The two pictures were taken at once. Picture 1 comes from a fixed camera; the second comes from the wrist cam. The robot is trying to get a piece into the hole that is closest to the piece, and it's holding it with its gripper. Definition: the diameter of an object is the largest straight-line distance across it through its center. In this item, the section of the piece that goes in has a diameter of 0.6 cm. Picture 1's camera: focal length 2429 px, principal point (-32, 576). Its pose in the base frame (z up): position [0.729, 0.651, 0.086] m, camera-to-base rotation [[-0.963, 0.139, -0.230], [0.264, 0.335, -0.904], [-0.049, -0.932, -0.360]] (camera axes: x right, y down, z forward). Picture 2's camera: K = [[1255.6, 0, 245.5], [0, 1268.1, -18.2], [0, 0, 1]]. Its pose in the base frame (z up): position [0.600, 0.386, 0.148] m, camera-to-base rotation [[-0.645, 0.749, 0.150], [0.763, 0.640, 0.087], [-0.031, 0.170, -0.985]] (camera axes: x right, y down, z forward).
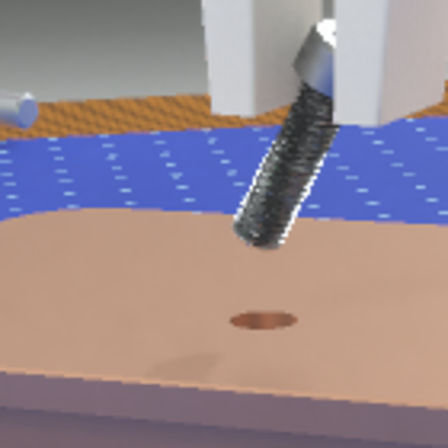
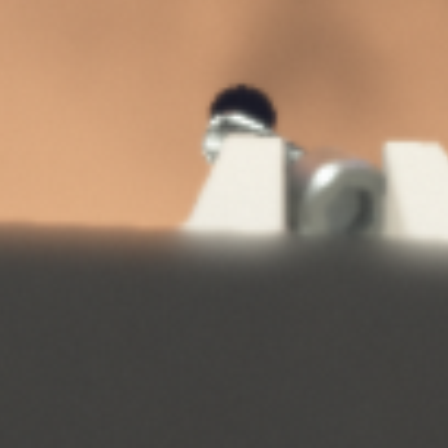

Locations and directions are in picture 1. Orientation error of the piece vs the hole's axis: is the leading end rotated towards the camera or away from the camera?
away
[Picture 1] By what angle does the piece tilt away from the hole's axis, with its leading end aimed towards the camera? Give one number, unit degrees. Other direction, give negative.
-13.5
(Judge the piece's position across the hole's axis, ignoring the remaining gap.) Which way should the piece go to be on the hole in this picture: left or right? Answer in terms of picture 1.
right
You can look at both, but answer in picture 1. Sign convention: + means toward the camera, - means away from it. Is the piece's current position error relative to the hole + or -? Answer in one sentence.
The error is -.
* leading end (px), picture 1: (255, 237)
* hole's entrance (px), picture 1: (263, 320)
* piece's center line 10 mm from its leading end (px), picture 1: (293, 160)
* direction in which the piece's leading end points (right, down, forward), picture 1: [-0.35, 0.75, 0.56]
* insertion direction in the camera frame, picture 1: [0.05, 0.93, 0.36]
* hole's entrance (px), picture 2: (241, 118)
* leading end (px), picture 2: (227, 140)
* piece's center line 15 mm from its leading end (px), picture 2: (296, 181)
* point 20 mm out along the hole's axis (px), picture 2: (234, 177)
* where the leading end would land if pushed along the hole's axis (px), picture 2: (231, 115)
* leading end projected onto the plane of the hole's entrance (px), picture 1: (255, 318)
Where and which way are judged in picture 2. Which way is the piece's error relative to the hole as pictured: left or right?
Left
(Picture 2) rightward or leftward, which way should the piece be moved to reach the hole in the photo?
rightward
